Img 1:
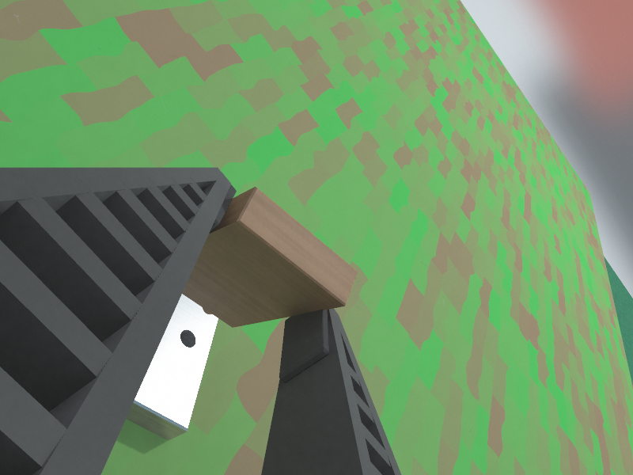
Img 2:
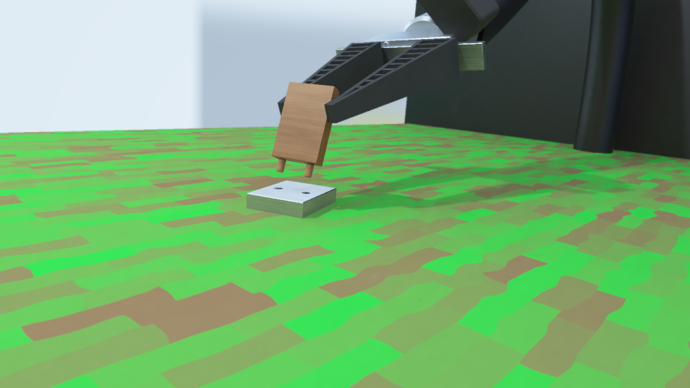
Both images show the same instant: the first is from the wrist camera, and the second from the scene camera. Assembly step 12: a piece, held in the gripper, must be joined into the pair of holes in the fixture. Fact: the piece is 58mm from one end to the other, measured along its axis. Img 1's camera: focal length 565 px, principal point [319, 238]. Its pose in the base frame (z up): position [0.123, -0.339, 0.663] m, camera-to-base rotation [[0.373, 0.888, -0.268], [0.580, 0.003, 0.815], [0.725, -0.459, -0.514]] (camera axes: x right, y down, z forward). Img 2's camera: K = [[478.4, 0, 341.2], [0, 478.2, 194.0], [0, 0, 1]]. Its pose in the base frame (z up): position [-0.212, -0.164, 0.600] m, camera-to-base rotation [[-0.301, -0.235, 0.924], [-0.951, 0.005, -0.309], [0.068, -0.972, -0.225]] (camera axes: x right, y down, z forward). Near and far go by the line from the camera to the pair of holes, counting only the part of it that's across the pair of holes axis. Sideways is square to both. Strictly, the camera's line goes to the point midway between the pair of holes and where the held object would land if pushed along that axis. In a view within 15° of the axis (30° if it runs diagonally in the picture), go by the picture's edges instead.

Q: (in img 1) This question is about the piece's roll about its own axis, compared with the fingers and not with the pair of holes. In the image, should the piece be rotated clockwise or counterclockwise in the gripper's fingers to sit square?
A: clockwise
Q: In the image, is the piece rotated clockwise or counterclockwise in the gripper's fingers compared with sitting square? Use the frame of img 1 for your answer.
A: counterclockwise
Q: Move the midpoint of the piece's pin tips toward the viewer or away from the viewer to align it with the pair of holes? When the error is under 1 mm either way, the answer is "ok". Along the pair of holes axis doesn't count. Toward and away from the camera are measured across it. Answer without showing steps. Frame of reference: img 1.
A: toward
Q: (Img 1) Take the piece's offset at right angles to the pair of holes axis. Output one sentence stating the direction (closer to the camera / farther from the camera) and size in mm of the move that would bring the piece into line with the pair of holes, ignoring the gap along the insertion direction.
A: Move it 2.8 mm closer to the camera.
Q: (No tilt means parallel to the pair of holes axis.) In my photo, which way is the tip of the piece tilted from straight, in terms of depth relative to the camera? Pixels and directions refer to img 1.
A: Away from the camera
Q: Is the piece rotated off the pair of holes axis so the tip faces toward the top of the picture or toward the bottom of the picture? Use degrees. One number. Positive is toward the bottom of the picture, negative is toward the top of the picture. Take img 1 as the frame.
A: -8
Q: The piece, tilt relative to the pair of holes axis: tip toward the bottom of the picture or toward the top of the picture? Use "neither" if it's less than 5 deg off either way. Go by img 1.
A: up
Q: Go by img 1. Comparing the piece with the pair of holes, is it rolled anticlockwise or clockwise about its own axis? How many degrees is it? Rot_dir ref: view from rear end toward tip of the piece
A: clockwise, 1 deg
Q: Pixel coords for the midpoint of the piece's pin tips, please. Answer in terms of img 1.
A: [181, 288]
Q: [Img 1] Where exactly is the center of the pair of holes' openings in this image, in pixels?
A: [161, 322]
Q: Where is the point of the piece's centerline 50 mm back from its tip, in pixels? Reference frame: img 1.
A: [280, 255]
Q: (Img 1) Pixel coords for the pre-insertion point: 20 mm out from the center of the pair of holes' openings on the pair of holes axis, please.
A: [203, 294]
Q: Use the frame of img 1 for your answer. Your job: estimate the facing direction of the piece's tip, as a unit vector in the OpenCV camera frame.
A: [-0.63, 0.22, 0.75]
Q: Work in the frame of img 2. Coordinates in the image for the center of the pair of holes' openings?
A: [292, 190]
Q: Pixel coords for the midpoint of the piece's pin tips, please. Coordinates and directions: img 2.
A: [293, 174]
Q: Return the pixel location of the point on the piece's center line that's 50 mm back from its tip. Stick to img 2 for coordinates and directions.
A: [311, 98]
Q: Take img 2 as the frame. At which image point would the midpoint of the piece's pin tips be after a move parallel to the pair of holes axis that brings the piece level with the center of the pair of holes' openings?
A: [292, 192]
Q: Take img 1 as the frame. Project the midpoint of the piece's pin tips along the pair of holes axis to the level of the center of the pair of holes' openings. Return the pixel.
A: [158, 304]
